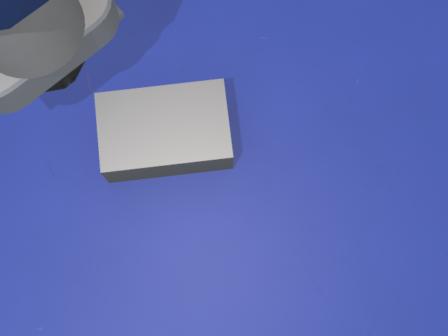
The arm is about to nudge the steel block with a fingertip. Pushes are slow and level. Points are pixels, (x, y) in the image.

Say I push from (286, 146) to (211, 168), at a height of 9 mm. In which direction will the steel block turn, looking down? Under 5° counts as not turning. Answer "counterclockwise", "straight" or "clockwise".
clockwise
